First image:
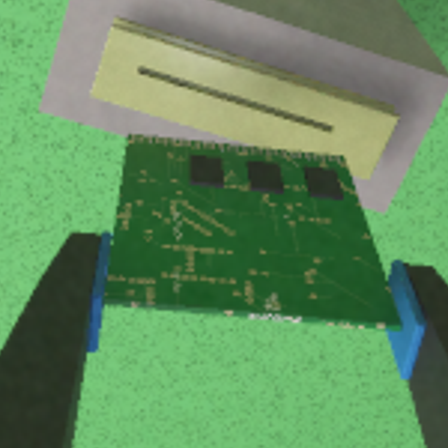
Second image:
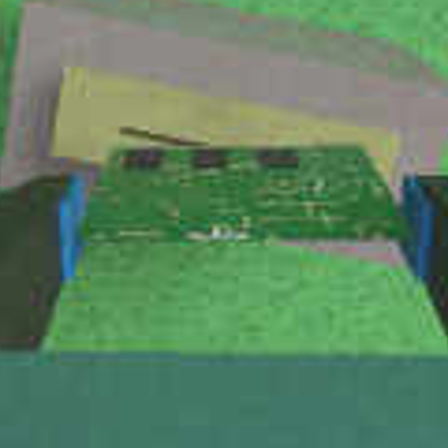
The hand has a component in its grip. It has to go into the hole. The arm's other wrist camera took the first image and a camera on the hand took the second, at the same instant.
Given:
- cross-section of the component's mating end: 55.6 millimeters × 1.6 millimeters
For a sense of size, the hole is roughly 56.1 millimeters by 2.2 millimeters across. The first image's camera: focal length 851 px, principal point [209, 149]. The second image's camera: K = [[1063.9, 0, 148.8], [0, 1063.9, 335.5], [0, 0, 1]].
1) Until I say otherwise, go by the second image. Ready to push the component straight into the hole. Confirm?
Not yet. Twist the component 12° clockwise, as seen from its back end. Shift the component 5.3 mm down in the image. Then guide it straight in.
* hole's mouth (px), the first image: [238, 100]
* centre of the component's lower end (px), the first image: [236, 147]
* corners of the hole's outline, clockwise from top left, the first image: [140, 66], [334, 126], [331, 133], [138, 73]
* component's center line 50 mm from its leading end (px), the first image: [248, 259]
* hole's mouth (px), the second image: [234, 154]
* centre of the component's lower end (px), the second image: [237, 148]
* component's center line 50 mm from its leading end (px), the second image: [240, 207]
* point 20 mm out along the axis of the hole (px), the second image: [235, 173]
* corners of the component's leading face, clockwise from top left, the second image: [117, 145], [359, 144], [359, 151], [117, 152]
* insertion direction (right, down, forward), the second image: [0.06, -0.38, 0.92]
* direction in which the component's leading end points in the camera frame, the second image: [0.06, -0.38, 0.92]
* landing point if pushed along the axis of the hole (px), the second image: [236, 132]
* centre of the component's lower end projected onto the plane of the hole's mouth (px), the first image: [233, 117]
